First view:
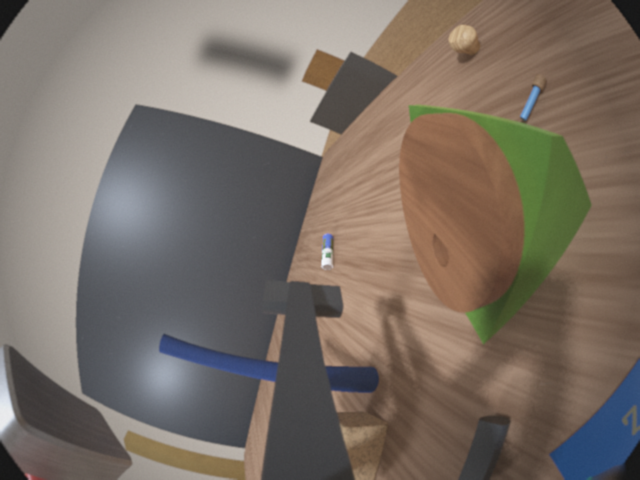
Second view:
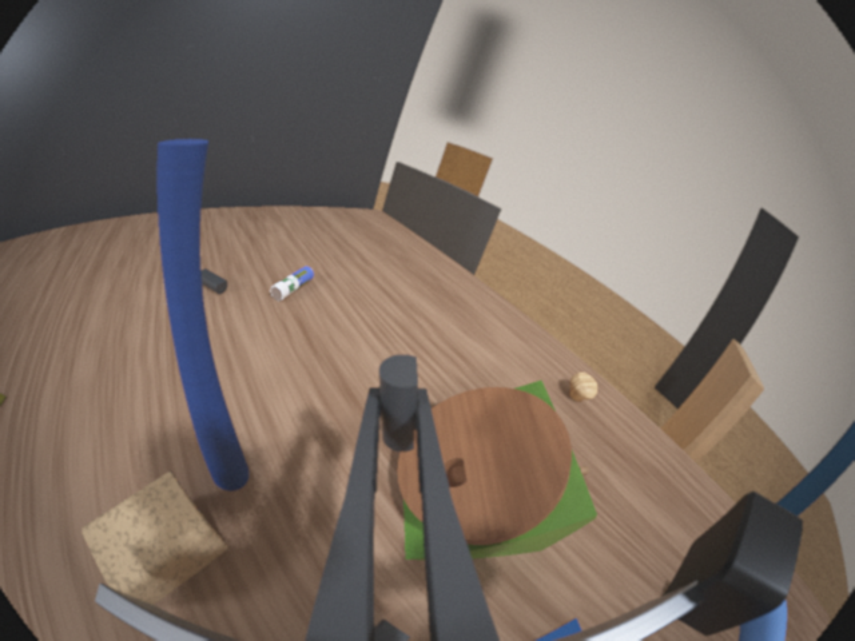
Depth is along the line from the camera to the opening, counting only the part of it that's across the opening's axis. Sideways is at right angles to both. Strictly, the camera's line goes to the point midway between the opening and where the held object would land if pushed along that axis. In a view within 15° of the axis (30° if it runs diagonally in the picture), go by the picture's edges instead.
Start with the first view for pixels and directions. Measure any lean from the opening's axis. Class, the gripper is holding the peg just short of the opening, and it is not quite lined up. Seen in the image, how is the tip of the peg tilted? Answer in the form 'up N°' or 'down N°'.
down 16°
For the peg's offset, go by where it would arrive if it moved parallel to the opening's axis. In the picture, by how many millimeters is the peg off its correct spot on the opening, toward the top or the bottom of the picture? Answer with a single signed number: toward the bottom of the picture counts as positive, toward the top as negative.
+11.4 mm
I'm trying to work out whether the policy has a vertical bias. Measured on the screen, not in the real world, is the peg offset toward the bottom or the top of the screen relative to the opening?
Bottom
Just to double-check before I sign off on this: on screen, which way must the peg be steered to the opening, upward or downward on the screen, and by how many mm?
Upward, 11.4 mm
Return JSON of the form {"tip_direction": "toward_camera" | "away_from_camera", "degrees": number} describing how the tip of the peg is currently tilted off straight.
{"tip_direction": "away_from_camera", "degrees": 15}
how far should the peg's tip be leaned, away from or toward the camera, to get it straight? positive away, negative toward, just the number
-15°
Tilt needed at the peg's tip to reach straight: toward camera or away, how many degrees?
Toward, 15°
